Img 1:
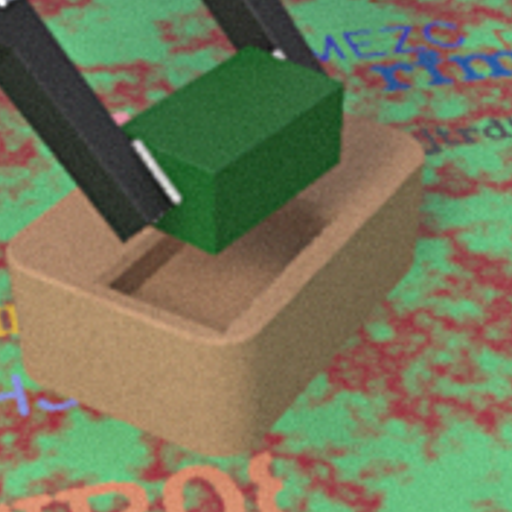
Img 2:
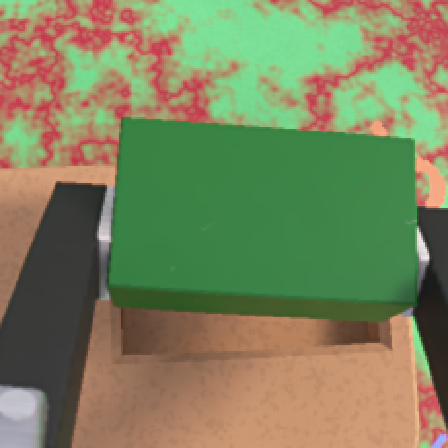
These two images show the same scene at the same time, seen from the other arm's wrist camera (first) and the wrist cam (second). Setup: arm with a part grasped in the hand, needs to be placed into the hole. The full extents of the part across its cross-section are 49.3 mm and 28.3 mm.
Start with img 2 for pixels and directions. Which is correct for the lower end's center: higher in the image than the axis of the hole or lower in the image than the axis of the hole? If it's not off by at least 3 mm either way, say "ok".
ok

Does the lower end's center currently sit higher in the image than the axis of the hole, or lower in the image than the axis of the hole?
Higher

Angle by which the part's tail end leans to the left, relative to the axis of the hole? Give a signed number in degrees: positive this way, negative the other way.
0

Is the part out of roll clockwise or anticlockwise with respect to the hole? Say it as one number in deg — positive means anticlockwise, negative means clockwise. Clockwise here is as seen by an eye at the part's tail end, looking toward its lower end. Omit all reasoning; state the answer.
-6

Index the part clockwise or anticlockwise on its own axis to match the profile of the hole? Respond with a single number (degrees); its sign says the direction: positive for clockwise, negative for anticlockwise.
-6
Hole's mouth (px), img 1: (223, 246)
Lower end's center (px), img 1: (232, 188)
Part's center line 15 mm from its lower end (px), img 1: (232, 131)
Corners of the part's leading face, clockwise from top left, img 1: (121, 213), (248, 127), (338, 164), (214, 256)
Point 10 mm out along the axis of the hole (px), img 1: (222, 211)
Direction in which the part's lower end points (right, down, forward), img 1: [-0.04, 0.70, 0.71]
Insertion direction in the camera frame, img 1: [-0.04, 0.70, 0.71]
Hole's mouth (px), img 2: (249, 270)
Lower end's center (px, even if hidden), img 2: (253, 240)
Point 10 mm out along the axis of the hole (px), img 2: (255, 260)
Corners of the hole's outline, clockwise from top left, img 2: (117, 198), (368, 190), (382, 341), (121, 354)
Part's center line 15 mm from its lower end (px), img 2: (263, 220)
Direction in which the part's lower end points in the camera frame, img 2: [-0.04, 0.25, 0.97]
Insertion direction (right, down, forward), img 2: [-0.04, 0.25, 0.97]
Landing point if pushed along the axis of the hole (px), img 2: (244, 258)
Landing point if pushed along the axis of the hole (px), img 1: (233, 247)
